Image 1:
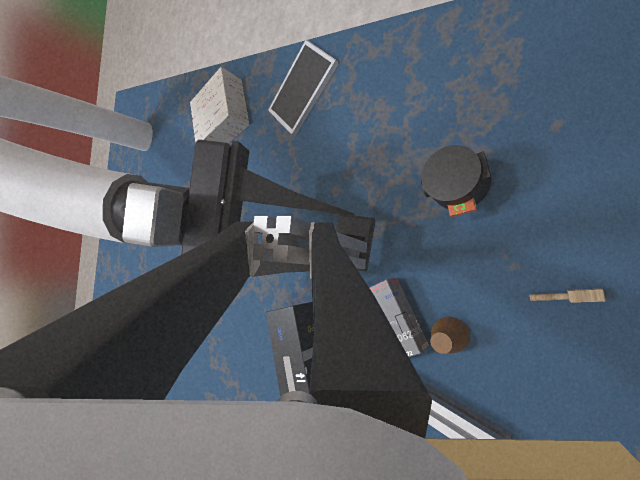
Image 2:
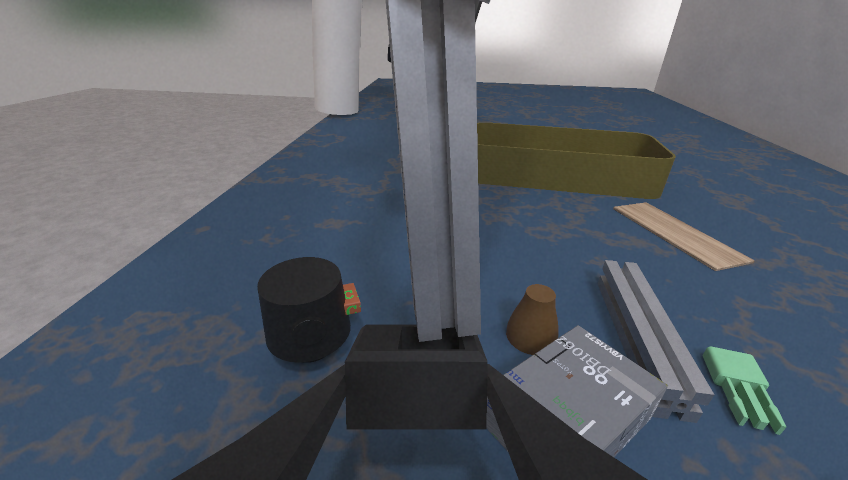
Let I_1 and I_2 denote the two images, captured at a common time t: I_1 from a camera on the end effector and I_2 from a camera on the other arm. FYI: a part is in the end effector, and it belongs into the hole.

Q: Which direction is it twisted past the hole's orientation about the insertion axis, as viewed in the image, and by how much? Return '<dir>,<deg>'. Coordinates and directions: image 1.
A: counterclockwise,6

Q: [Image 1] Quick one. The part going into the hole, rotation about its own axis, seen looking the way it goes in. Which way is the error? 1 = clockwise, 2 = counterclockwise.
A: 2

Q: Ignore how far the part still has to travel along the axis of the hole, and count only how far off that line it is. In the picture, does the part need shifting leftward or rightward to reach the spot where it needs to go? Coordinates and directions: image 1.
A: It needs shifting leftward.

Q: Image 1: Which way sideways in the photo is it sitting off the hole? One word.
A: right

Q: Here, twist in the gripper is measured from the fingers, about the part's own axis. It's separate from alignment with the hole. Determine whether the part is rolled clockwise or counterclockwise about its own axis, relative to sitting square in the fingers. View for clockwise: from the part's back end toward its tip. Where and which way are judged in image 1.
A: clockwise

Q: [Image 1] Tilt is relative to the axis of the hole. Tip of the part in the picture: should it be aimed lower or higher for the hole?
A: higher

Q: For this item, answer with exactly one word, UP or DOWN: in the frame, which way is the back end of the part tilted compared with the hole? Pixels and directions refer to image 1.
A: UP

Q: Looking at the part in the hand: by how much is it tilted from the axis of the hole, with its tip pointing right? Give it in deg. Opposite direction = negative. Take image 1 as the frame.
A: +14

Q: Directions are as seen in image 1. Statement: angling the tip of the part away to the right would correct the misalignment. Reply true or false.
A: false

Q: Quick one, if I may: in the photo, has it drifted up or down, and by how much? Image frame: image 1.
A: Down, 5.6 mm

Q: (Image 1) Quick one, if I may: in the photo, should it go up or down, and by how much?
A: Up, 5.6 mm

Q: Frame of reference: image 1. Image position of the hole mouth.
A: [350, 247]

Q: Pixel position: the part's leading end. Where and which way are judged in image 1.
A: [353, 255]

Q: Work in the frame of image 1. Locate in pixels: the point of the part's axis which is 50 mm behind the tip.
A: [324, 249]

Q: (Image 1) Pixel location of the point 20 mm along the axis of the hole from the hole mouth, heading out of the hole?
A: [346, 248]

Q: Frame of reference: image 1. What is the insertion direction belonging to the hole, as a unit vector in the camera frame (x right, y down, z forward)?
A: [0.22, -0.01, 0.98]

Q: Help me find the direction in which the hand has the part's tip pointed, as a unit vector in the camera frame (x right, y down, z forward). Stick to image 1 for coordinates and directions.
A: [0.45, 0.10, 0.89]

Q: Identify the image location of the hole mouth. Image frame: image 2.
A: [430, 337]

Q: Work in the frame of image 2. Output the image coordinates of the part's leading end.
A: [445, 320]

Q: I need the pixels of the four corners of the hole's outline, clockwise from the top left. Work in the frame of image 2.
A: [401, 326], [459, 326], [465, 349], [397, 349]

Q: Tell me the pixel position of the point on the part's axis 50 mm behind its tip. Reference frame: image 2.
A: [436, 176]

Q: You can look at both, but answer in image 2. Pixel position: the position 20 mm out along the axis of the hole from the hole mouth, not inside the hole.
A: [431, 278]

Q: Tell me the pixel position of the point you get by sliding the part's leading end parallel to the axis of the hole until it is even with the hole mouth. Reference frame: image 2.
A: [445, 332]

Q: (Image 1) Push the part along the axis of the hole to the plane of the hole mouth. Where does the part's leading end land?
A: [354, 254]

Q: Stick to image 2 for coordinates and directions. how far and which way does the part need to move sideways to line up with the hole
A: 4.8 mm left

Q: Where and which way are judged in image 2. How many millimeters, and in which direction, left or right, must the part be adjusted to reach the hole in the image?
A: 4.8 mm, left
